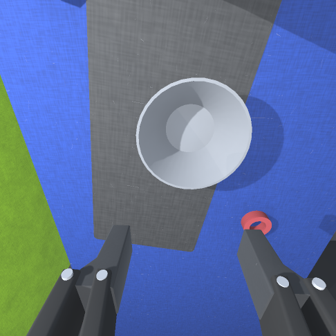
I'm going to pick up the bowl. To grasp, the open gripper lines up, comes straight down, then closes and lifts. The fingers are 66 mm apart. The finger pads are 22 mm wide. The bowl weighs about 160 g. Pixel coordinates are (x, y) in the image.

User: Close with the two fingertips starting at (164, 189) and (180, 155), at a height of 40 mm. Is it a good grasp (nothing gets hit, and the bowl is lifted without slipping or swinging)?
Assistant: No.
